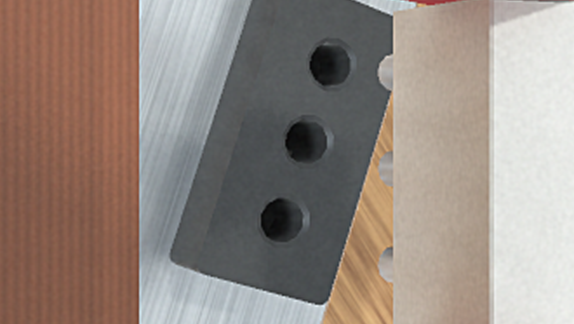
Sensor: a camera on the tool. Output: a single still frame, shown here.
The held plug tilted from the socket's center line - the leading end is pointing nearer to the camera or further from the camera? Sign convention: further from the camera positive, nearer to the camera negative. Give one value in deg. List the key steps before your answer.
Leading end at (395, 168)
30 mm back along its center line: (518, 178)
If it were straight, that would be at (518, 178)
The difference has a component of 0.0 px further from the camera
At about 8.11 px/mm, that's 0.0 / 8.11 = 0.0 mm
Its tail end leans asin(0.0 / 30) = 0° that way
Answer: 0
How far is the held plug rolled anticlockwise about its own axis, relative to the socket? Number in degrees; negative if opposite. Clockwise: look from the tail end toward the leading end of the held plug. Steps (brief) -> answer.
Across its leading end, its midline runs from (395, 281) to (395, 55)
Matched to the socket, that would run from (362, 277) to (426, 62)
So it's rolled about 18° anticlockwise
Answer: 18
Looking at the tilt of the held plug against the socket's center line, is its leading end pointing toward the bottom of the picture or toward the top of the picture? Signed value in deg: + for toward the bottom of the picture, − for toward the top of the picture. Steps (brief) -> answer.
Leading end at (395, 168)
30 mm back along its center line: (518, 178)
If it were straight, that would be at (518, 178)
The difference has a component of 0.0 px toward the top of the picture
At about 9.52 px/mm, that's 0.0 / 9.52 = 0.0 mm
Its tail end leans asin(0.0 / 30) = 0° that way
Answer: 0
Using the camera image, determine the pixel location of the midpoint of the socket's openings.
(308, 141)
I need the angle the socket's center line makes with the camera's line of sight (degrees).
22 degrees
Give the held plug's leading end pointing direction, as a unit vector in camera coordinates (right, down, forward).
[-0.52, 0.00, 0.85]
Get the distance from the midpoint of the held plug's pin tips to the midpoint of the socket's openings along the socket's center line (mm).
31.0 mm
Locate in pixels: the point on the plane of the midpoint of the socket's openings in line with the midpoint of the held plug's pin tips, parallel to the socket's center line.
(303, 160)
